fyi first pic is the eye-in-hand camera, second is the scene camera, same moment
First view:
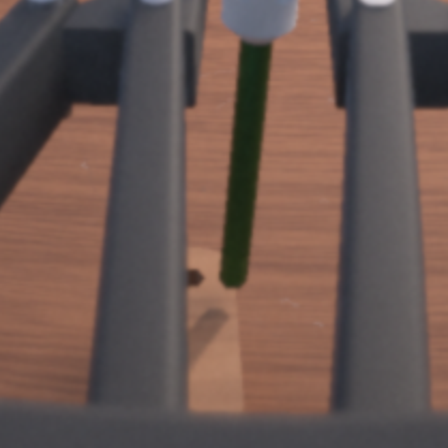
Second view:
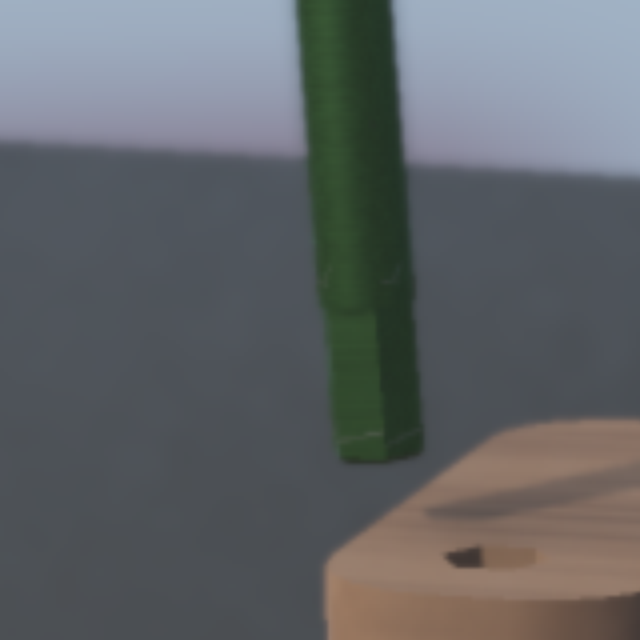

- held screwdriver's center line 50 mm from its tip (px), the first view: [251, 95]
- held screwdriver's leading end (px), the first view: [232, 281]
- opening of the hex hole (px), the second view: [495, 557]
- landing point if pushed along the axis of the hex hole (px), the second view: [380, 528]
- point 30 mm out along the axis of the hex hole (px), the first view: [188, 177]
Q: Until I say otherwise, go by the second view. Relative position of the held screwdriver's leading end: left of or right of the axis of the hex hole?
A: left
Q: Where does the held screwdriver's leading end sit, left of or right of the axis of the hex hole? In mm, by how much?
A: left, 7.2 mm
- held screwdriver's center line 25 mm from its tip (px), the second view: [348, 67]
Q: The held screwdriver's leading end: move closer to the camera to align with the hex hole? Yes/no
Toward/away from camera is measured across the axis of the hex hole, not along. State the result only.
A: yes
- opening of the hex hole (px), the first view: [189, 278]
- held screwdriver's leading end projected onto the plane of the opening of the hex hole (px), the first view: [232, 296]
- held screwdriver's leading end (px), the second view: [379, 456]
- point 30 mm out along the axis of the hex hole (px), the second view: [489, 73]
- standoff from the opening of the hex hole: 4.7 mm
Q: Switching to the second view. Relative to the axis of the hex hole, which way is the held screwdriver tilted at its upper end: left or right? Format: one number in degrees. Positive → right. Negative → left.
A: -3
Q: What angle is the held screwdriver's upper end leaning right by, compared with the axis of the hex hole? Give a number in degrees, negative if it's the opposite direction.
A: -3
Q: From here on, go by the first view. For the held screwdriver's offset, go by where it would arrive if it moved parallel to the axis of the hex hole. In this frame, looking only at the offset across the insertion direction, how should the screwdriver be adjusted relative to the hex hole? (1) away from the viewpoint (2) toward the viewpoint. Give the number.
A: 1
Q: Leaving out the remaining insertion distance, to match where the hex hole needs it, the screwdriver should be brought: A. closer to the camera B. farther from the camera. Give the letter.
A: B
